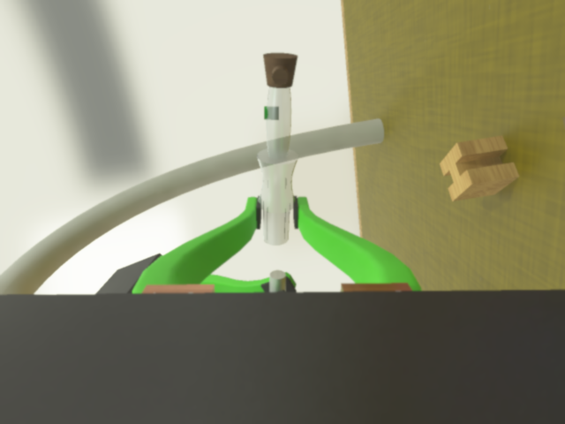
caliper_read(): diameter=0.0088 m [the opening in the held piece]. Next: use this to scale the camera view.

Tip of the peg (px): [277, 274]
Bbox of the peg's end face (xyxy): [269, 270, 285, 279]
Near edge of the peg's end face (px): [277, 279]
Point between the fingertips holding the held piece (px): [277, 205]
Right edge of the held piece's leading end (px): [288, 238]
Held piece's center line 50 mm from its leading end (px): [278, 141]
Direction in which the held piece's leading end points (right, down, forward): [-0.03, 0.84, 0.53]
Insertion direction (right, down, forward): [-0.01, 0.91, 0.41]
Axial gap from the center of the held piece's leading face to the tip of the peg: 19.6 mm
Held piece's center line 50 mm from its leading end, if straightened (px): [275, 136]
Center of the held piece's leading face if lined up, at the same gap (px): [277, 240]
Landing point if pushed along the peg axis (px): [275, 271]

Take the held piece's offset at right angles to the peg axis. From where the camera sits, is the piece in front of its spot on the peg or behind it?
behind

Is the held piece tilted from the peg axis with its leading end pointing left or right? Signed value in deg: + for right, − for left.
-1

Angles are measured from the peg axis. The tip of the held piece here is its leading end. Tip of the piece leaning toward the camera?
No
